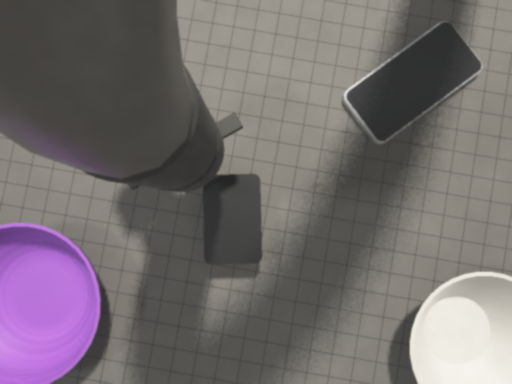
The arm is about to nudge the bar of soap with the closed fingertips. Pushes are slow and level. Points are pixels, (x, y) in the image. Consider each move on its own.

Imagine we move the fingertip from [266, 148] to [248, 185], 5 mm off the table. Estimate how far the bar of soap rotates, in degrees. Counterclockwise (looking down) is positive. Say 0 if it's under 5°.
0

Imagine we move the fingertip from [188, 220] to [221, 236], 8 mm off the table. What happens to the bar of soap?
It slides, and turns counterclockwise by about 25° (seen from above).

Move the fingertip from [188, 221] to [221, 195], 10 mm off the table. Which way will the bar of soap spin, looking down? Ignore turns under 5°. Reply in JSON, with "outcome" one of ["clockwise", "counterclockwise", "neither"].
{"outcome": "clockwise"}

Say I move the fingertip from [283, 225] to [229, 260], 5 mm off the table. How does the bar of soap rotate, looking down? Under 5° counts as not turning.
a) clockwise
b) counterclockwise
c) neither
a

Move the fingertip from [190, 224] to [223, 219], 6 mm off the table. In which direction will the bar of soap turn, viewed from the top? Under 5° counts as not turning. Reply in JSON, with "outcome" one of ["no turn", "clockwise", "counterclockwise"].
{"outcome": "no turn"}

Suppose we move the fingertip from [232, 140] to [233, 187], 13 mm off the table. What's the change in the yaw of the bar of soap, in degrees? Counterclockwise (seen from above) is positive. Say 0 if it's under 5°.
0

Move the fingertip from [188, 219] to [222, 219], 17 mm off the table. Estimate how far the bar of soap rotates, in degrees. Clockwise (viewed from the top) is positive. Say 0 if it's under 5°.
0

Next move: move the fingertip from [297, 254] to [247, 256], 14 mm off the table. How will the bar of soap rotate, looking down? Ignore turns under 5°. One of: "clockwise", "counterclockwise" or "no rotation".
clockwise

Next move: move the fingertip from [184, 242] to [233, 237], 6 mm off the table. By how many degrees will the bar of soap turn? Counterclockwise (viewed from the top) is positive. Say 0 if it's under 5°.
32

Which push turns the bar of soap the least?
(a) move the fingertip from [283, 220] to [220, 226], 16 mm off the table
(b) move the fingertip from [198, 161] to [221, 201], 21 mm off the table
(b)

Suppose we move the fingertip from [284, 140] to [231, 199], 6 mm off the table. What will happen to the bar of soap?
It slides, and turns counterclockwise by about 20° (seen from above).

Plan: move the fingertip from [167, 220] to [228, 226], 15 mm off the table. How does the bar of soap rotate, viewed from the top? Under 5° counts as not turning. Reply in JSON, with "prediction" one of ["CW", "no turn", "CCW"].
{"prediction": "CCW"}

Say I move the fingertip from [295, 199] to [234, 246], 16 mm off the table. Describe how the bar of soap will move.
It slides, and turns clockwise by about 35° (seen from above).
